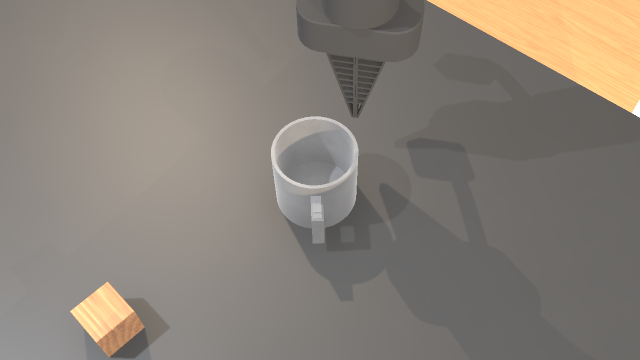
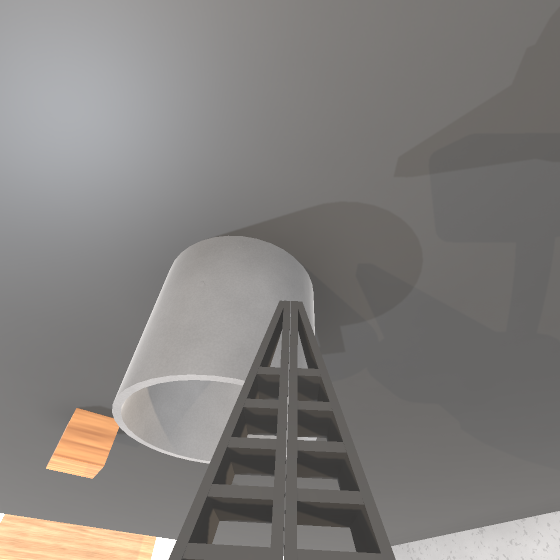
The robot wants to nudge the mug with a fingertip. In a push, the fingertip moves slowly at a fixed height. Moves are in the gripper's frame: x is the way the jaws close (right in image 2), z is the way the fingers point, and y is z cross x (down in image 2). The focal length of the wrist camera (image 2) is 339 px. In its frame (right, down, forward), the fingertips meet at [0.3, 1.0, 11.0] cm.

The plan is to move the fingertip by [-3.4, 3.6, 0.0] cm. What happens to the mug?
It slides, and turns counterclockwise by about 20° (seen from above).
